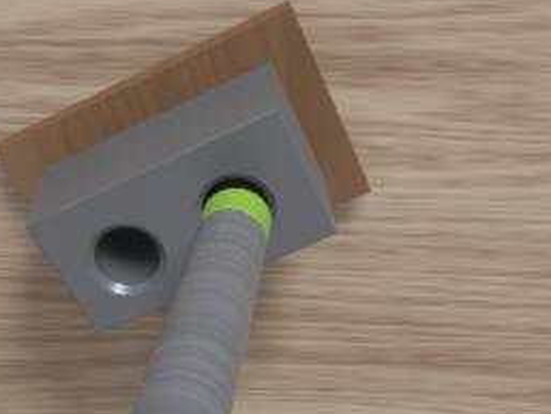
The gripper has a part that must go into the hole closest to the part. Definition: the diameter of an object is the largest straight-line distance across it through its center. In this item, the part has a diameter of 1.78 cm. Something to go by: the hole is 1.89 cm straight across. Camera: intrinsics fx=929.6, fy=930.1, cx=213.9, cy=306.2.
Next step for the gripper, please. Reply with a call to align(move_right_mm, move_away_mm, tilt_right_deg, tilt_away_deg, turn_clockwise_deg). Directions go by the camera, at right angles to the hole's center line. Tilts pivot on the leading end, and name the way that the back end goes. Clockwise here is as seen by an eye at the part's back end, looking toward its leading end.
align(-0.4, 5.1, 8, 1, 0)
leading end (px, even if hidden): (237, 218)
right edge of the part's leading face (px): (267, 219)
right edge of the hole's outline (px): (269, 210)
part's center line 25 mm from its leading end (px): (224, 264)
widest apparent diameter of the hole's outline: 69 px
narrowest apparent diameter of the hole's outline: 62 px
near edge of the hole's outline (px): (233, 180)
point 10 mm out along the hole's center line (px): (236, 229)
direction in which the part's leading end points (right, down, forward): [0.14, -0.51, 0.85]
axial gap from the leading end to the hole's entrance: 14.4 mm
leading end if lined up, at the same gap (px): (236, 236)
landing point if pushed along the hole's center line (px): (236, 195)
